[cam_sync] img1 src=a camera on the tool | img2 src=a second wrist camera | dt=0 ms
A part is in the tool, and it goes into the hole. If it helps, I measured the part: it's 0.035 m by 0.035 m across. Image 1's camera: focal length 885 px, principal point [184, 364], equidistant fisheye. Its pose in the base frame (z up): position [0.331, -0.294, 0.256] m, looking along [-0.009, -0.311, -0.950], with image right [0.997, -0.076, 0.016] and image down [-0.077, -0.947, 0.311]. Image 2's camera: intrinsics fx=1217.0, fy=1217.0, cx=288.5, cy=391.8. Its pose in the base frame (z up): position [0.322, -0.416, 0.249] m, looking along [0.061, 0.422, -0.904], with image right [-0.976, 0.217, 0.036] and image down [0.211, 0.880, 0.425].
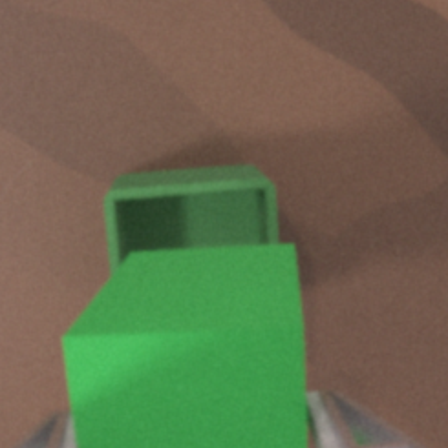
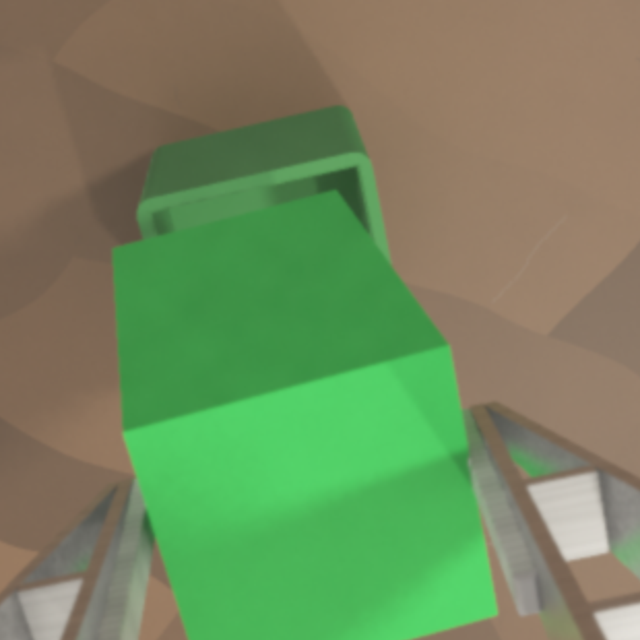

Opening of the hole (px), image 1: [195, 267]
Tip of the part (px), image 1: [217, 326]
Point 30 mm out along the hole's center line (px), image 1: [198, 295]
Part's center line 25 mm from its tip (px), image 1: [209, 362]
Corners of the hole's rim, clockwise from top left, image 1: [114, 200], [264, 189], [272, 332], [128, 343]
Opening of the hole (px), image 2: [276, 286]
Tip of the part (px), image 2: [251, 323]
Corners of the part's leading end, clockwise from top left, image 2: [112, 248], [336, 189], [378, 392], [171, 448]
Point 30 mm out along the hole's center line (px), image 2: [281, 351]
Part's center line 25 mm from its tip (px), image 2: [272, 386]
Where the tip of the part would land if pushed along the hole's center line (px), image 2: [249, 257]
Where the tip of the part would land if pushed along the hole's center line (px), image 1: [210, 292]

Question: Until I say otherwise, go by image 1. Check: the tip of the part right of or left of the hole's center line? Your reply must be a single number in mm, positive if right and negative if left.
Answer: 4

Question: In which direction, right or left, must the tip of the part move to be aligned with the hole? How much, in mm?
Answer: 4 mm left

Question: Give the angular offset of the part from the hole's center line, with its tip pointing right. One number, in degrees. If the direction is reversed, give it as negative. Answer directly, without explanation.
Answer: 7

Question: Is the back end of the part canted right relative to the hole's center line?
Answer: No

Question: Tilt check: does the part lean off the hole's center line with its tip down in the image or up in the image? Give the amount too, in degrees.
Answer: 0°

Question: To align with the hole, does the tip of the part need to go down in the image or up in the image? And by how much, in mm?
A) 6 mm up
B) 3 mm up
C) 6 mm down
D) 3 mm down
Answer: A

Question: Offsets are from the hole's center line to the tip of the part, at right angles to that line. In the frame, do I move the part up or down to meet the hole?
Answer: up
